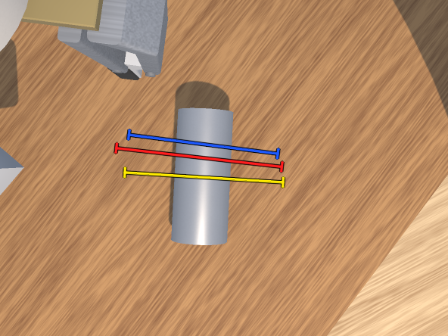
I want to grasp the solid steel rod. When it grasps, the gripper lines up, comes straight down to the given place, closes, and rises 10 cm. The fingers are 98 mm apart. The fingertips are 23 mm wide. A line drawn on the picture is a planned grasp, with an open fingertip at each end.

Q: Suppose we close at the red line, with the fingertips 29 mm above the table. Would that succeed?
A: No
